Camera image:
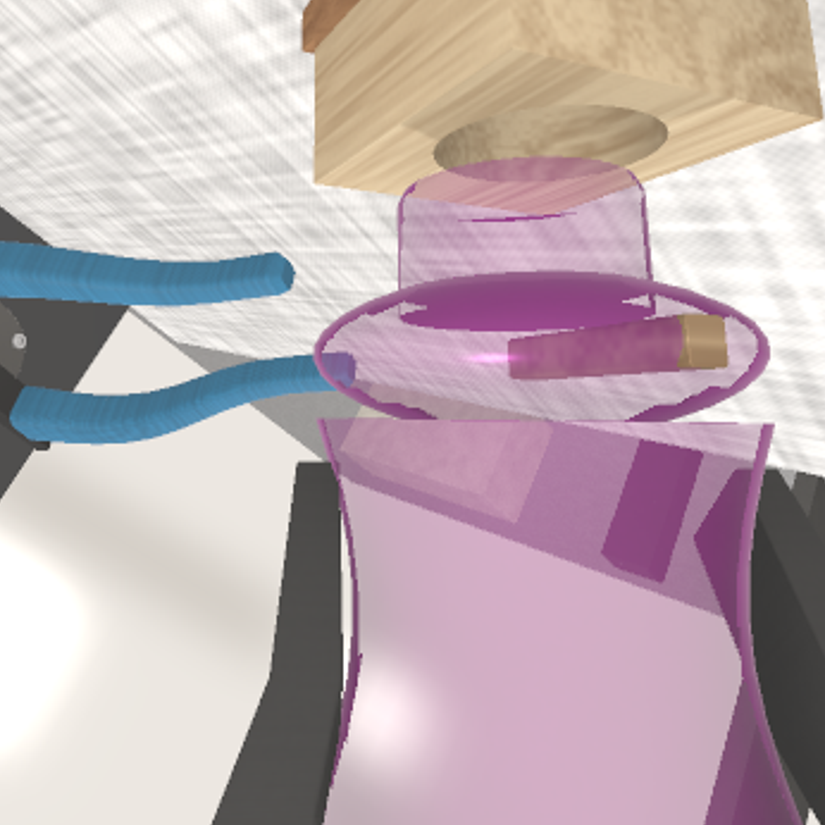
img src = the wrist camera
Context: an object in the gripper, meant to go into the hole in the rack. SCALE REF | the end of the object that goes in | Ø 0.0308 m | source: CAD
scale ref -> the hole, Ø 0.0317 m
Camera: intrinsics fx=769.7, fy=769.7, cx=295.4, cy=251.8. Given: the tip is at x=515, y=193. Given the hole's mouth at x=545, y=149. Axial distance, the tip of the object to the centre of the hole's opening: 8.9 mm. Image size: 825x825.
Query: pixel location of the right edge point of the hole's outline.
x=667, y=138

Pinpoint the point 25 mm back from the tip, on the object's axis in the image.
x=525, y=387

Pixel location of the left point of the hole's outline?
x=434, y=158

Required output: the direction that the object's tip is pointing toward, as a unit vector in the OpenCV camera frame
[0.01, -0.98, 0.21]

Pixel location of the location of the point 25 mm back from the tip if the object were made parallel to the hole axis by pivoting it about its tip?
x=525, y=387

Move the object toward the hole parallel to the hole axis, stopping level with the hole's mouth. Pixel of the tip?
x=512, y=129

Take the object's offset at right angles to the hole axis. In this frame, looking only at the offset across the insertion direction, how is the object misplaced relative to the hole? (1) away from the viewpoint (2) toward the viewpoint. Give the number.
2

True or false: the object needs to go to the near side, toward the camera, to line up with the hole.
False

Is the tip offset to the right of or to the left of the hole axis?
Left

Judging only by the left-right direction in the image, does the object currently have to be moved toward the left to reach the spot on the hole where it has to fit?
No
